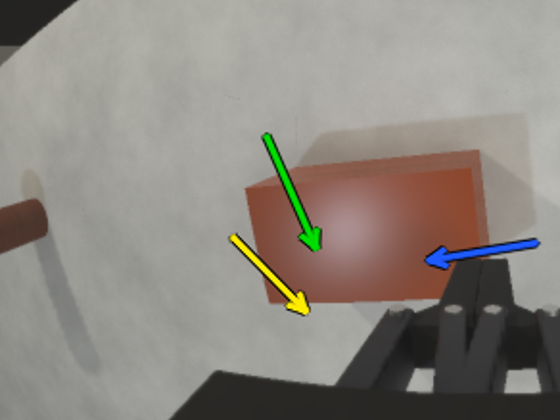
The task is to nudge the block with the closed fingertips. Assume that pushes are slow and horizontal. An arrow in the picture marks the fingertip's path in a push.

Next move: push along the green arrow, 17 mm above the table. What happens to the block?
It slides, and turns counterclockwise by about 45° (seen from above).
